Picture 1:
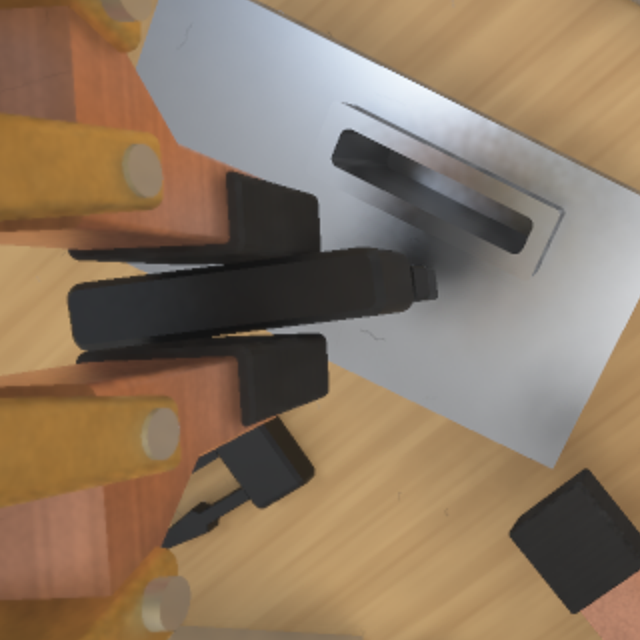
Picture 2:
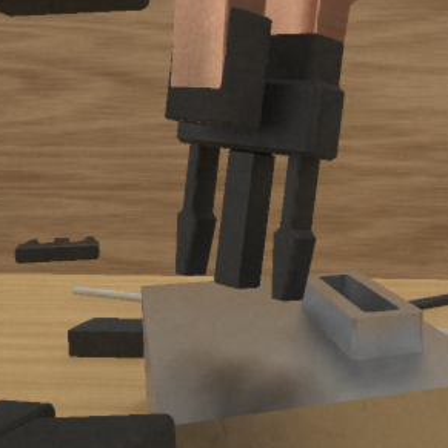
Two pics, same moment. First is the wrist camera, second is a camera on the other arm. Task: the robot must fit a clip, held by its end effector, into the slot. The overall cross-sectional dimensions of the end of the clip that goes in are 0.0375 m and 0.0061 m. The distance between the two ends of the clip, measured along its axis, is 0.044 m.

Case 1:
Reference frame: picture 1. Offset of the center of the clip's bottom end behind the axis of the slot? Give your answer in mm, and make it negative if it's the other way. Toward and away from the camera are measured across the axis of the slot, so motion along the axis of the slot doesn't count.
20.7
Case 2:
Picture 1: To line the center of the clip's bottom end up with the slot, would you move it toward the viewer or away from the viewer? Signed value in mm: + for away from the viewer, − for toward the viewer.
-20.7
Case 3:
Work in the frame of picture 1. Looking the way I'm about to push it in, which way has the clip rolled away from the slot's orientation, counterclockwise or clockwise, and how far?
Counterclockwise, 34°.
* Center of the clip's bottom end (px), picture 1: (347, 294)
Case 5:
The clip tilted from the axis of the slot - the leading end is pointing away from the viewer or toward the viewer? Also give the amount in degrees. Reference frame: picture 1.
4° away
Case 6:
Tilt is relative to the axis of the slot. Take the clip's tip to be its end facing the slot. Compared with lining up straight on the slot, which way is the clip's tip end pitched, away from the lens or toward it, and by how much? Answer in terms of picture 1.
Away from the lens, 4°
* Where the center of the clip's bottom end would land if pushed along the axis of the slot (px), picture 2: (236, 294)
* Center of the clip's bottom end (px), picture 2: (236, 286)
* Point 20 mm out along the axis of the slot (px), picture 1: (395, 194)
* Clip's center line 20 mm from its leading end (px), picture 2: (247, 193)
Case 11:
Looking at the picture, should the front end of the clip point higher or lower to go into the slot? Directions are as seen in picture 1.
higher
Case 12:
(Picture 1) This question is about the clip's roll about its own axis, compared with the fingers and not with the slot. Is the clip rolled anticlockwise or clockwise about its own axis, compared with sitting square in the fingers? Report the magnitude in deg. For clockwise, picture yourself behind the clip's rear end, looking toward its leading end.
5° anticlockwise
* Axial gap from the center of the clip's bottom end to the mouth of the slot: 1.8 mm
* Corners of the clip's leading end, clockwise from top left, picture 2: (173, 273), (196, 272), (304, 300), (283, 301)
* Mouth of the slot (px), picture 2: (355, 291)
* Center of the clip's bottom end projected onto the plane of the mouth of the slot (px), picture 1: (351, 292)
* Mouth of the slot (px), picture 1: (432, 192)
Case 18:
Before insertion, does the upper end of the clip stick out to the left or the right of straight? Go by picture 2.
right
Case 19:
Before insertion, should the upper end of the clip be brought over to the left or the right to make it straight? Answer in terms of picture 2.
left
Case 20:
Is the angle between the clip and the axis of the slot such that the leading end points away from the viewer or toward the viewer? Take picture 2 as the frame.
Toward
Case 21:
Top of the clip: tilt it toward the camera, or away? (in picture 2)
Toward
